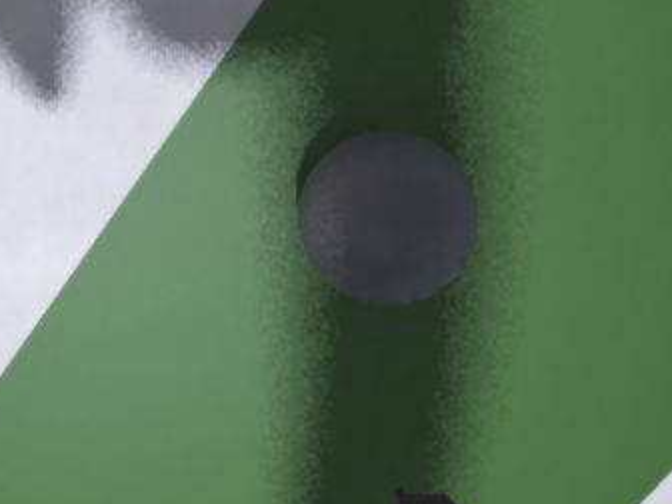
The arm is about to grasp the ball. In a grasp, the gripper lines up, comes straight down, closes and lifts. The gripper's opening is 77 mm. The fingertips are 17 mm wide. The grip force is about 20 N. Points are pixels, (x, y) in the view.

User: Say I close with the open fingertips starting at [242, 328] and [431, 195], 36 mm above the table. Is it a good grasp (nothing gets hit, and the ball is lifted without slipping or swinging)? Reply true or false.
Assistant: false
